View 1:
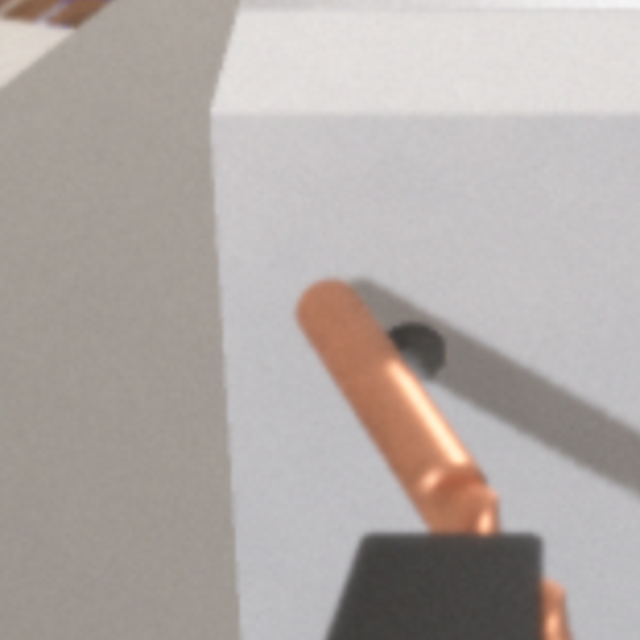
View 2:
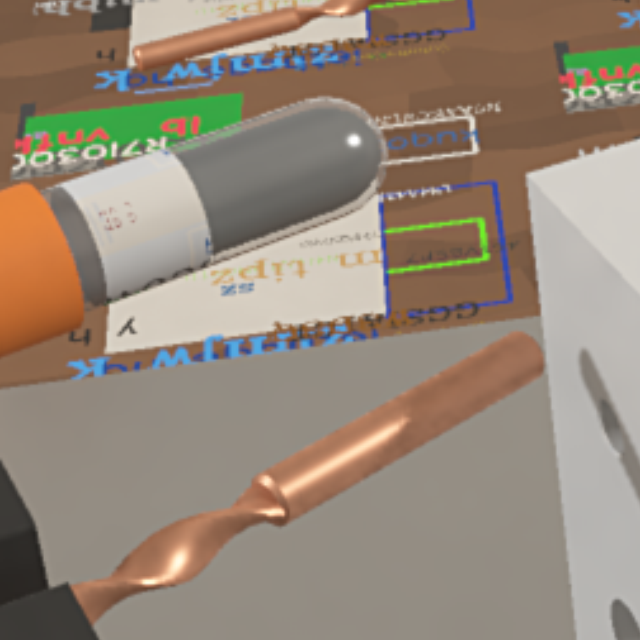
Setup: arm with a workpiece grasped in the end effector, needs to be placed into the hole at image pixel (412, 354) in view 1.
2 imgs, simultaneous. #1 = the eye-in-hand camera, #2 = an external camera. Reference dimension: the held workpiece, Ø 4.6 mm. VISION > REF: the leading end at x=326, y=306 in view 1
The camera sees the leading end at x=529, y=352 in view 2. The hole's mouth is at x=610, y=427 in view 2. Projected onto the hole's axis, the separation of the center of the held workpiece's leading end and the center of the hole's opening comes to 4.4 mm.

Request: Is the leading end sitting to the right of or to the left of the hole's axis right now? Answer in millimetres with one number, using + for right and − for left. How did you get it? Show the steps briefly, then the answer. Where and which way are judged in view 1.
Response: Leading end at x=326, y=306, hole at x=412, y=354
Gap along the axis ≈ 4.4 mm
Pushed straight in, it lands at x=331, y=276
Its miss has a component of 91.1 px left
Scale that way ≈ 14.23 px/mm
Offset = 91.1 / 14.23 = 6.4 mm
=> -6.4
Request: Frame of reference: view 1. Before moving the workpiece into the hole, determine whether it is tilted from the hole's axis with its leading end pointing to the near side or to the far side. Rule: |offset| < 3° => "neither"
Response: Far side
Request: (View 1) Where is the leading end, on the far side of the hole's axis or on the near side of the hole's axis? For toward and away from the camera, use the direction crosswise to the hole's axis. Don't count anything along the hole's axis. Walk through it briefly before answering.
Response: View 1: leading end at x=326, y=306, hole at x=412, y=354
View 2: leading end at x=529, y=352, hole at x=610, y=427
Let g be the gap along the axis, d the offset away from view 1's camera, and s the offset to the right in view 1
s ≈ -6.4 mm
In view 1 it looks -2.7 mm out along the axis: 0.5 g + 0.87 d + 0.03 s = -2.7
In view 2 it looks 4.4 mm out along the axis: 0.95 g + 0.22 d - 0.21 s = 4.4
Solving: g = 4.5 mm, d = -5.5 mm
=> Near side
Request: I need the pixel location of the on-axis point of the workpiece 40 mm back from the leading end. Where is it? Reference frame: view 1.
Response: x=519, y=595
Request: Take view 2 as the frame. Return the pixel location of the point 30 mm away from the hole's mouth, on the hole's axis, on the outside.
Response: x=271, y=549
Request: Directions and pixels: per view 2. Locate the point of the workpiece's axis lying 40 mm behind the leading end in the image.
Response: x=143, y=573
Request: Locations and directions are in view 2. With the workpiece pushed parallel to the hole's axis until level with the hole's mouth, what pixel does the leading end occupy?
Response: x=576, y=336
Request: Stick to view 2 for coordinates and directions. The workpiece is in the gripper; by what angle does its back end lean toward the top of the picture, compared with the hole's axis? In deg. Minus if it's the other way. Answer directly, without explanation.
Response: -9
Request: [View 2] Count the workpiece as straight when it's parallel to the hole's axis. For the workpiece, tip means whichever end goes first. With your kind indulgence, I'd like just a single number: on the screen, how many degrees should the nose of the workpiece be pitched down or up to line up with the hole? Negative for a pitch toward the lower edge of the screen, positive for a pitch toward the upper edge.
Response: -9°
